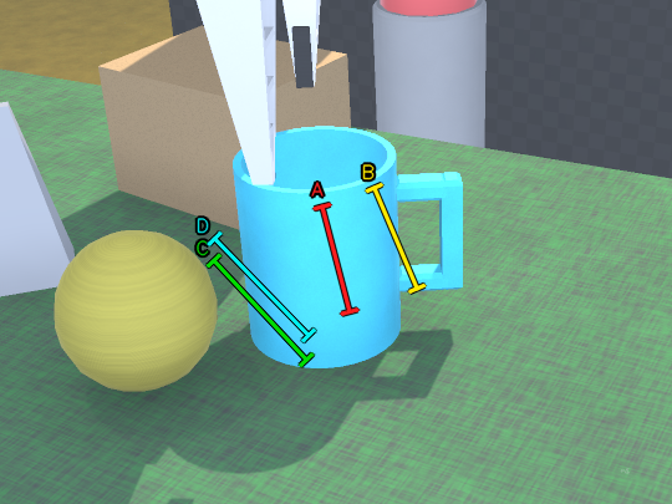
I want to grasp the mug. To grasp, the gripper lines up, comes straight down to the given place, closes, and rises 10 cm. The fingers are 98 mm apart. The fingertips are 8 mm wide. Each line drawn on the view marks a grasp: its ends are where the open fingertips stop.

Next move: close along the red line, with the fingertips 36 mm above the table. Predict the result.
It's held firmly, and lifts cleanly.
